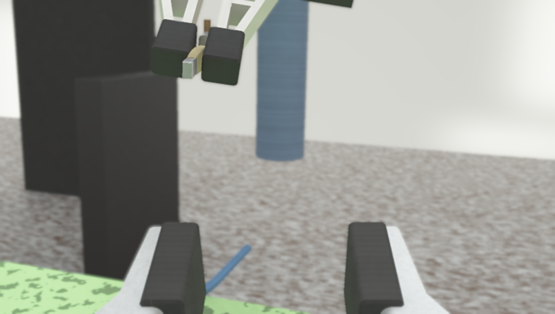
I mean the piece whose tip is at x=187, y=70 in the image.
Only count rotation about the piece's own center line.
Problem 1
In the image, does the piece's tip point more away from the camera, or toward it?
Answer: toward

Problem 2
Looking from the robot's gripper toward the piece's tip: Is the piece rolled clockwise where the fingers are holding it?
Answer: yes

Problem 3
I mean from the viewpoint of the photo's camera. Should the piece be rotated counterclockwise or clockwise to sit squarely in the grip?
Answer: clockwise
